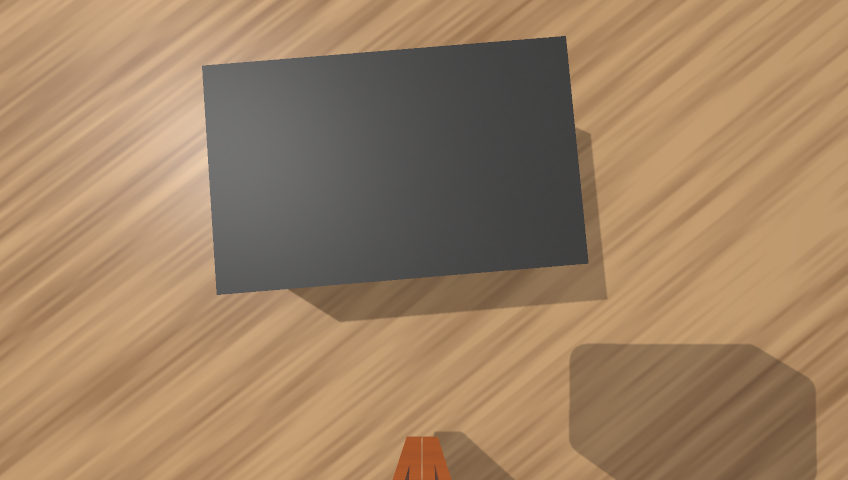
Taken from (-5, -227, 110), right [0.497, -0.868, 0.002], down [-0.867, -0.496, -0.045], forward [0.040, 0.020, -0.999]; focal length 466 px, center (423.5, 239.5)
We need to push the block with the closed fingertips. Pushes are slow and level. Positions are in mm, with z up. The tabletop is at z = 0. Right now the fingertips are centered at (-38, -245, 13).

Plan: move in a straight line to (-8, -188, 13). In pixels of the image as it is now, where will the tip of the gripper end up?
(257, 179)

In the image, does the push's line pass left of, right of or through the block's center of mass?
Left of it

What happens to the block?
It slides, and turns clockwise by about 30° (seen from above).

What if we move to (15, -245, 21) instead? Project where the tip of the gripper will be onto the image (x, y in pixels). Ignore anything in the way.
(560, 215)
